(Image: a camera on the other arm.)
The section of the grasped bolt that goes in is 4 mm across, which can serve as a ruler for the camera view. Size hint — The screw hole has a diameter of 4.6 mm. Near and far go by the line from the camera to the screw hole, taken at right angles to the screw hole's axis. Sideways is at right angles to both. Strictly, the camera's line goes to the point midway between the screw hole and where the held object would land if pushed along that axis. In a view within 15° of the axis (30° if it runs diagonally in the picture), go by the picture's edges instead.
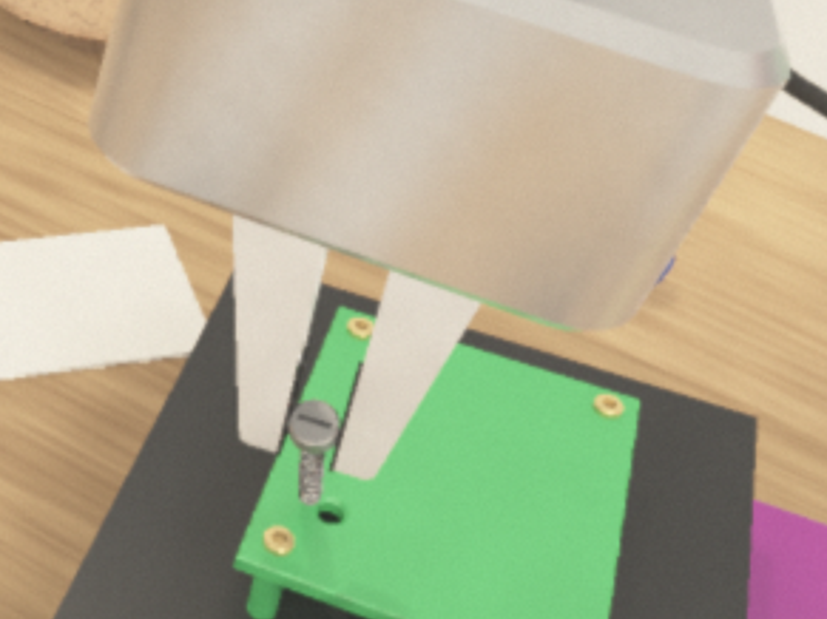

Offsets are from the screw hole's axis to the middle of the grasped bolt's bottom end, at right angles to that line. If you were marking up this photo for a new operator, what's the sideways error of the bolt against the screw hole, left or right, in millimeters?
Left, 4.0 mm
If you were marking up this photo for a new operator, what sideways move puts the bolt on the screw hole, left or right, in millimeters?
Right, 4.0 mm
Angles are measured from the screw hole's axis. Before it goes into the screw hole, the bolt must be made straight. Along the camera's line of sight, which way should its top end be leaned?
Away from the camera
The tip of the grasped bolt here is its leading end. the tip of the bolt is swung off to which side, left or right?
right
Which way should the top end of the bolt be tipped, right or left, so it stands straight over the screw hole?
It should be tipped right.
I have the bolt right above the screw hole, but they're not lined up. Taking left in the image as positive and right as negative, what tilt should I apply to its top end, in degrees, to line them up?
-4°
